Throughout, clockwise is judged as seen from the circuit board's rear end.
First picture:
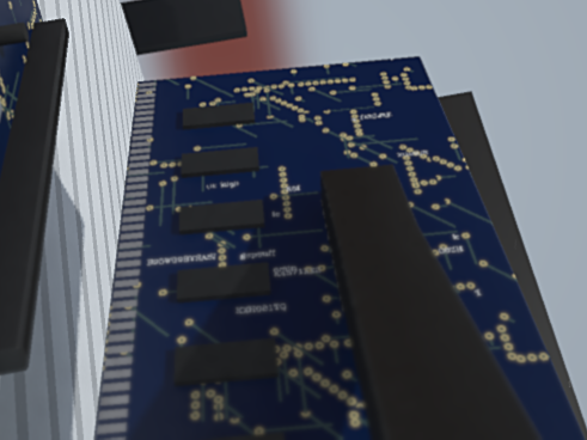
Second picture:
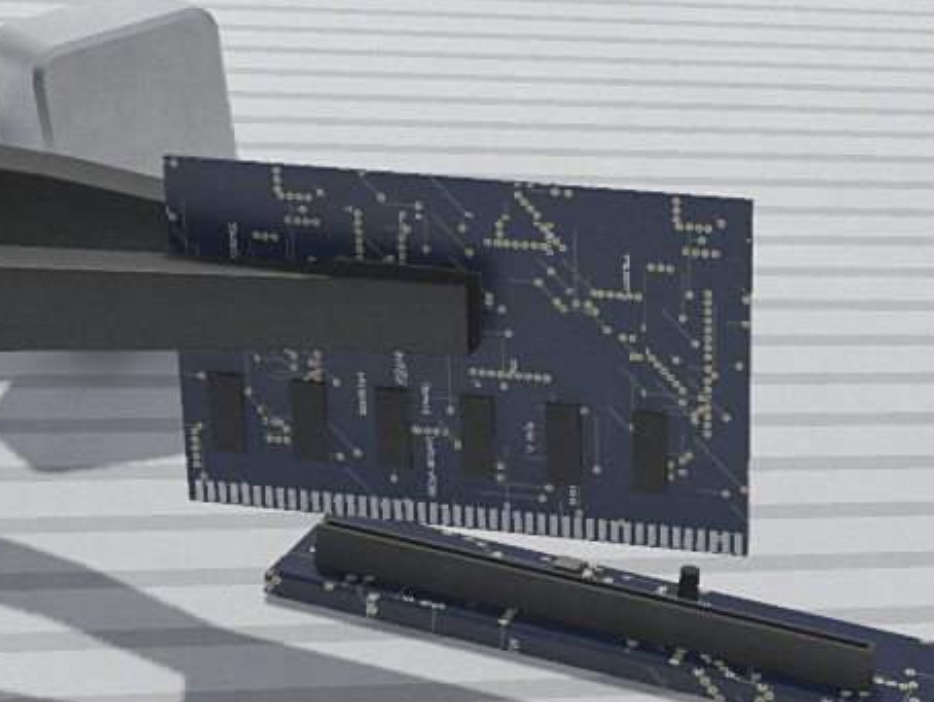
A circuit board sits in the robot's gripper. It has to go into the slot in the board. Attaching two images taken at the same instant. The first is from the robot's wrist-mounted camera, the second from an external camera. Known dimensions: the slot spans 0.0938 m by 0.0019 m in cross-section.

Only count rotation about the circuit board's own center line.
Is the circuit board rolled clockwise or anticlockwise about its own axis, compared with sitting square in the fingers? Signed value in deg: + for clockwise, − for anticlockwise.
-4
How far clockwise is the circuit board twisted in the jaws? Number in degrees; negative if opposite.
-4
